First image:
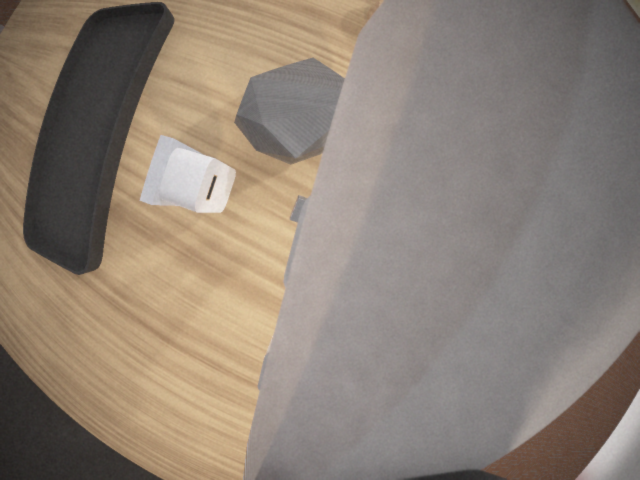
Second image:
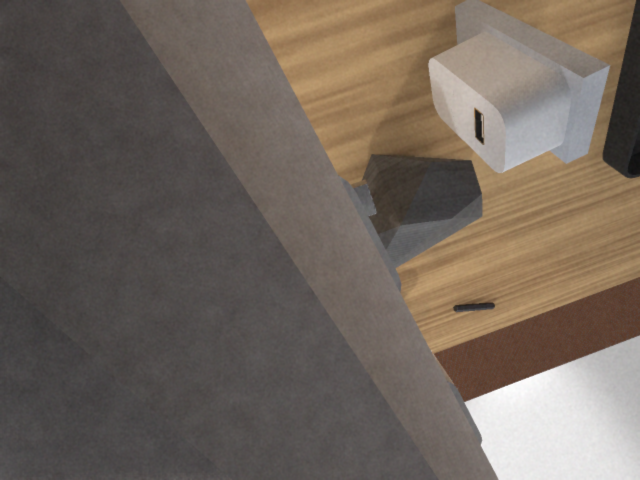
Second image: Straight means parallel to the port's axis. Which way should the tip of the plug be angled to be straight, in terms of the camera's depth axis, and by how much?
Away from the camera, 8°

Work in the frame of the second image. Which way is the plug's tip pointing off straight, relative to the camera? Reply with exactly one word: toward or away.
toward

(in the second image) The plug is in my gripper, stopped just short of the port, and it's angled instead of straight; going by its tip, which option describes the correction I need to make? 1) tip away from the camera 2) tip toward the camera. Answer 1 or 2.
1

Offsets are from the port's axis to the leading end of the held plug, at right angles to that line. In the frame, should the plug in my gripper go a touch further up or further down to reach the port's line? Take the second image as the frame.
up

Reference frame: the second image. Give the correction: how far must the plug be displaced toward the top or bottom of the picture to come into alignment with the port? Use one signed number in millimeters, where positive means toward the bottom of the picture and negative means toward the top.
-5.5 mm

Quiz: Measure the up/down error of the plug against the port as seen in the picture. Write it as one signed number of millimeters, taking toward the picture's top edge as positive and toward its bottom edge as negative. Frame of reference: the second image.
-5.5 mm

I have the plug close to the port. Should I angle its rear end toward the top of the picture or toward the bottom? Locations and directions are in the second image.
Bottom

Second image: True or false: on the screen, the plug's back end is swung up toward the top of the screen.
True

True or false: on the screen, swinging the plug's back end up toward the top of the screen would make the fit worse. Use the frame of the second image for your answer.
True
